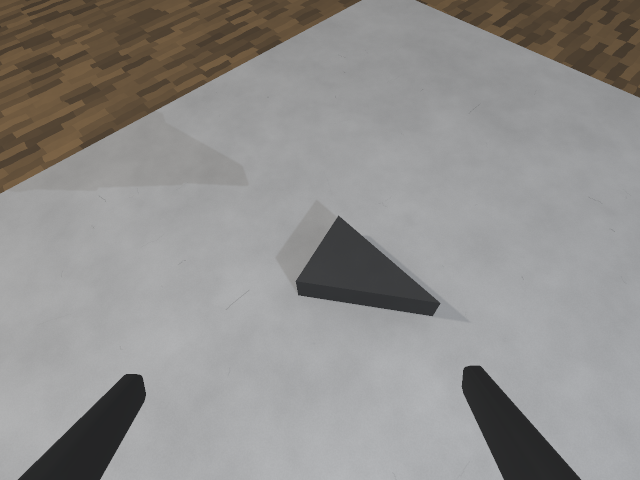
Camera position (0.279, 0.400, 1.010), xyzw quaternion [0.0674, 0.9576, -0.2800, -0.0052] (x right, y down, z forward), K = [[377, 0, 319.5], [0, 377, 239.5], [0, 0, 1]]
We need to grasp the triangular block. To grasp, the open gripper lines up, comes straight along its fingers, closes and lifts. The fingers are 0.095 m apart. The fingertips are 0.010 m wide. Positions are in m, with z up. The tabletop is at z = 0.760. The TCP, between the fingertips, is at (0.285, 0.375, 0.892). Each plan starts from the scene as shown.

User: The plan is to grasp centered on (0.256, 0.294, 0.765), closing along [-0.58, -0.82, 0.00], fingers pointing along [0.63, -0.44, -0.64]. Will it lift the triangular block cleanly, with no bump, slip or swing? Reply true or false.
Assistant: true

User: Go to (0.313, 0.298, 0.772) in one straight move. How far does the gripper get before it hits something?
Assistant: All the way

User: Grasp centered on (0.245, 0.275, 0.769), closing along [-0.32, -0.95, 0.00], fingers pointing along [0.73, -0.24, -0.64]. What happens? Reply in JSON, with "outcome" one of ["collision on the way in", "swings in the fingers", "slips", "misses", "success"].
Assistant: {"outcome": "success"}

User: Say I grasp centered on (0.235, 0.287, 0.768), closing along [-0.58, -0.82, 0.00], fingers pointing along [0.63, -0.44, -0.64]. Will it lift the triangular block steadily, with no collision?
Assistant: Yes.

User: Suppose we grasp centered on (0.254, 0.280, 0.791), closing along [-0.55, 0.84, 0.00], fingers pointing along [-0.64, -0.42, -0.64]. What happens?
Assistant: The fingers miss it, and close on air.

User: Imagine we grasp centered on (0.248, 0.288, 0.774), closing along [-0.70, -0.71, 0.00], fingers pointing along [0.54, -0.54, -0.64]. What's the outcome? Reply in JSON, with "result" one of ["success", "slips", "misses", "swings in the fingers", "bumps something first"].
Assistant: {"result": "success"}

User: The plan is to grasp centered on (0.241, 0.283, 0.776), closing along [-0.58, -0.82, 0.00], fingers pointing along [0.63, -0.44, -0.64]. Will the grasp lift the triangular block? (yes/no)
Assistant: yes

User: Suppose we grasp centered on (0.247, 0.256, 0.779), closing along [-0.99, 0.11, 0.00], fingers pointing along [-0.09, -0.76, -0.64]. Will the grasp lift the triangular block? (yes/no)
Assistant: no

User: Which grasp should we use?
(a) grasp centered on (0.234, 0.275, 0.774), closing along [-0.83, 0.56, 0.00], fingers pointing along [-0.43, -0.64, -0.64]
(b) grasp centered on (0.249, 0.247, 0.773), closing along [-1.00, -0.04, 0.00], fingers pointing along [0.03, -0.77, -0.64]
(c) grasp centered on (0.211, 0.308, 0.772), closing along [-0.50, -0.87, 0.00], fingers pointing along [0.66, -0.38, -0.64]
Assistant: (c)

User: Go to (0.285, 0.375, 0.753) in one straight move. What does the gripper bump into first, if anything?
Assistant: The table
